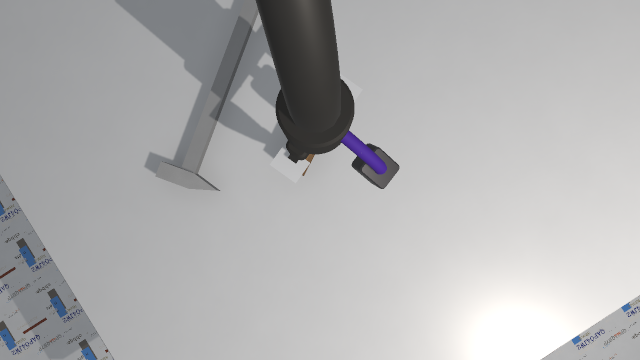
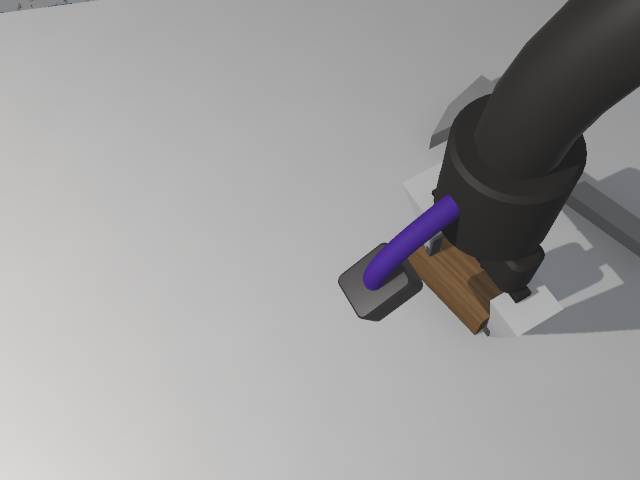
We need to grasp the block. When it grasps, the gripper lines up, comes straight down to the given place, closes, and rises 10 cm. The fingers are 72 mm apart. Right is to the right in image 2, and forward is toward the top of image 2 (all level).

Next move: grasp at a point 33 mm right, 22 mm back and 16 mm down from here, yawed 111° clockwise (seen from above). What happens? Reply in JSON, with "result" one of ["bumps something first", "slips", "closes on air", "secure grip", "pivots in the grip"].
{"result": "slips"}
